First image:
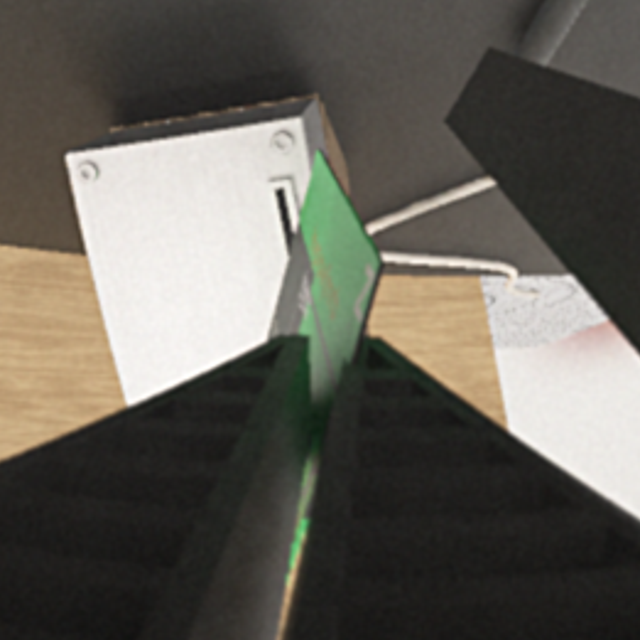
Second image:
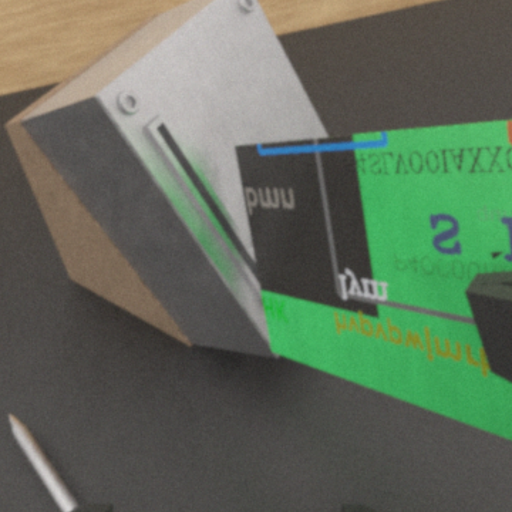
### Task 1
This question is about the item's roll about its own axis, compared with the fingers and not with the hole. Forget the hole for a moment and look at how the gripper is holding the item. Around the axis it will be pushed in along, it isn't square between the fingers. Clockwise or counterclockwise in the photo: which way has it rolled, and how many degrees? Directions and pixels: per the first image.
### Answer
clockwise, 16 degrees
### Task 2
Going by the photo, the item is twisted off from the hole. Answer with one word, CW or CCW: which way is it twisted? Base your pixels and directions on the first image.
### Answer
CW
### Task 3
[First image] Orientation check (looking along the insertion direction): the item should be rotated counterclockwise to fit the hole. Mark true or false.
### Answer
True
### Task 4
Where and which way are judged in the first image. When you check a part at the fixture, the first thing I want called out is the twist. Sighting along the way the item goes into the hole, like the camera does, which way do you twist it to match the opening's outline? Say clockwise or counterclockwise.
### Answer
counterclockwise
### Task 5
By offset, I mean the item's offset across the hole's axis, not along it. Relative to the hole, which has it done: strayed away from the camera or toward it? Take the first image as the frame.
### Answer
toward
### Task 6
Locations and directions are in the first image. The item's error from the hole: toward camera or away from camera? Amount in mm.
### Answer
Toward camera, 10 mm.
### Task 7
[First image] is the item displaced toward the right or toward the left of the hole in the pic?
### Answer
toward the left
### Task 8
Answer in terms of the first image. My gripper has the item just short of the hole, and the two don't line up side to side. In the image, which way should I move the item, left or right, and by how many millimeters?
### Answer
Right, 6 mm
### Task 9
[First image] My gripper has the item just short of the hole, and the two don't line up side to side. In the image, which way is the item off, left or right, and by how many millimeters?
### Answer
Left, 6 mm
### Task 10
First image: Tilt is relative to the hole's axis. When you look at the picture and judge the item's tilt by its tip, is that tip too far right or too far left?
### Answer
The tip is too far left.
